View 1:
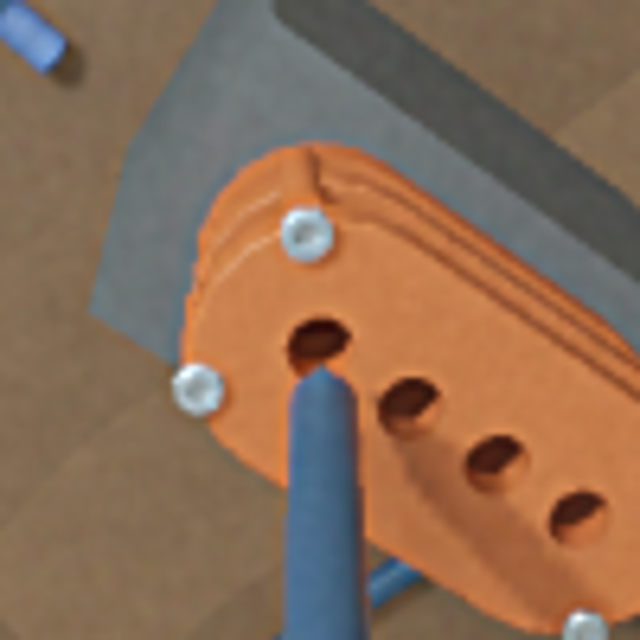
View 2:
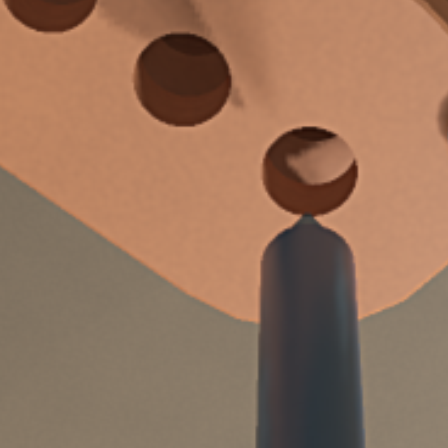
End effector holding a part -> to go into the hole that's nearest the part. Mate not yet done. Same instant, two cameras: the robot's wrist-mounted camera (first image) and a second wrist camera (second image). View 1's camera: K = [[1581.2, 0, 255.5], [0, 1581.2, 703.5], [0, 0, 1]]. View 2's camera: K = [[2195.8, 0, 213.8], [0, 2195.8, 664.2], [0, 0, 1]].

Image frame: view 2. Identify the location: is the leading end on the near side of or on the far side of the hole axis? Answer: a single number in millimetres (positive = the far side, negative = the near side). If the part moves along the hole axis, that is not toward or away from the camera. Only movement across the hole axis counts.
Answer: 0.7

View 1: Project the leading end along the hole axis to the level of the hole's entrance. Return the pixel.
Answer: [320, 344]

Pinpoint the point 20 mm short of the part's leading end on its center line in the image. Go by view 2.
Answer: [308, 325]

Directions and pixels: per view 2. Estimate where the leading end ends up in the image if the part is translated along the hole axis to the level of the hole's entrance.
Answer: [309, 179]

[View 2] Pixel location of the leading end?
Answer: [306, 216]

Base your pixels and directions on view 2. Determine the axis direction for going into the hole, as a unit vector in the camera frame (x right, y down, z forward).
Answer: [0.07, -0.60, 0.80]

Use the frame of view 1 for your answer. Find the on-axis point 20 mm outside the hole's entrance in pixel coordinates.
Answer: [328, 417]

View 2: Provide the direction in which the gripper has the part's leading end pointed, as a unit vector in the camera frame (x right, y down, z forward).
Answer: [0.03, -0.57, 0.82]

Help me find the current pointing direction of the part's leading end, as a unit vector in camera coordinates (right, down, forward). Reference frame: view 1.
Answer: [0.03, -0.57, 0.82]

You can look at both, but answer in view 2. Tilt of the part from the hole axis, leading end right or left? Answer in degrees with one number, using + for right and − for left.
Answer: -2

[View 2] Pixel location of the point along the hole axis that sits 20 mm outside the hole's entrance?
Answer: [301, 280]

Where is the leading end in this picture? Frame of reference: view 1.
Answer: [323, 367]

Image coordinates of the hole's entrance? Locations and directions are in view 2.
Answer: [309, 172]

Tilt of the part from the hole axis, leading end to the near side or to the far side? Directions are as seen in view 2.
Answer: Far side

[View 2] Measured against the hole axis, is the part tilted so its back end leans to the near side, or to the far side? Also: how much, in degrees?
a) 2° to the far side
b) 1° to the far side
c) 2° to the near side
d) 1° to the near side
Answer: c

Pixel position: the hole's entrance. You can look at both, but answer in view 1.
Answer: [320, 349]

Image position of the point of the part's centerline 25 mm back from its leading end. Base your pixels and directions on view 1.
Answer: [324, 466]
